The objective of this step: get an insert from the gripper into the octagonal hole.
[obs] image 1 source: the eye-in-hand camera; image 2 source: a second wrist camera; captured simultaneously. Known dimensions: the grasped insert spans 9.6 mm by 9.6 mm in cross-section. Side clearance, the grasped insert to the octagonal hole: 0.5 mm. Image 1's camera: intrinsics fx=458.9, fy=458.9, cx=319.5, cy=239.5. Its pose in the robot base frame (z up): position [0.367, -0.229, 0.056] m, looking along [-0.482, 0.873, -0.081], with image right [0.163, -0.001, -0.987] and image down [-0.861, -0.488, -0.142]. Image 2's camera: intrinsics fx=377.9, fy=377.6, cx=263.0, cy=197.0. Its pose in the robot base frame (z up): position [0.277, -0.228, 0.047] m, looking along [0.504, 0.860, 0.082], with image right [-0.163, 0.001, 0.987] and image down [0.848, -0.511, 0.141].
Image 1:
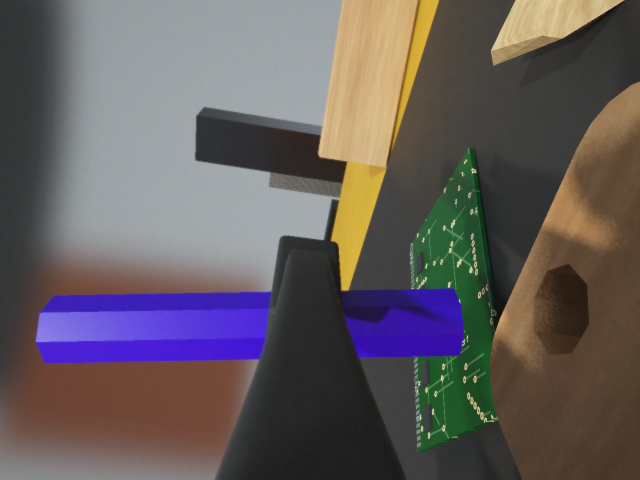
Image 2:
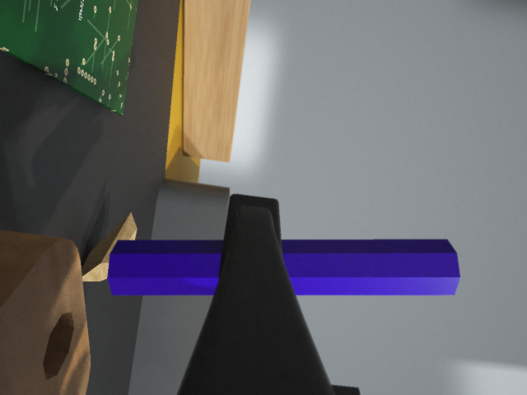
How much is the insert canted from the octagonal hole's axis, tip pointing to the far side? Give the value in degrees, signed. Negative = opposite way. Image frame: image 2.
+8
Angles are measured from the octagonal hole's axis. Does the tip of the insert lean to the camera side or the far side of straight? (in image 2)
It leans to the far side, by 8°.
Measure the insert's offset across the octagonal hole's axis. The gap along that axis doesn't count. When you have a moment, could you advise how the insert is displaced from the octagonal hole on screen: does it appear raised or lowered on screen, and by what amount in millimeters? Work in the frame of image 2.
Raised, 14.0 mm
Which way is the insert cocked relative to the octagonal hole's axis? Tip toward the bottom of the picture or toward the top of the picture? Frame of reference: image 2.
Down
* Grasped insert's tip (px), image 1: (453,322)
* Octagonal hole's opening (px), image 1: (558,309)
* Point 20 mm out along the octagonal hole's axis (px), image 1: (399,287)
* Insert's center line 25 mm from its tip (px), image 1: (285,325)
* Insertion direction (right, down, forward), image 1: [0.99, 0.14, 0.08]
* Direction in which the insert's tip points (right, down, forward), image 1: [1.00, -0.02, 0.00]
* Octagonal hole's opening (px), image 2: (59,344)
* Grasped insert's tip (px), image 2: (119,267)
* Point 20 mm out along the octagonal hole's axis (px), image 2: (175,356)
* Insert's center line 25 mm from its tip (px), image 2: (256,267)
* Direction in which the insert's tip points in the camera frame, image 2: [-1.00, 0.00, 0.02]
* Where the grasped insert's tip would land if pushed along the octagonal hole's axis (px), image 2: (76,262)
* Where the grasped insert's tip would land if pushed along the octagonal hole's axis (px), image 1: (501,328)
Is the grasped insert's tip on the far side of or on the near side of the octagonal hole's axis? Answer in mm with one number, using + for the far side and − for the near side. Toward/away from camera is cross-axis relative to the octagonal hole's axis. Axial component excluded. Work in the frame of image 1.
+13.7
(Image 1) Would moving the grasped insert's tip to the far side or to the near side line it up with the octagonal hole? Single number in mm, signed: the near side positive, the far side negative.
+13.7
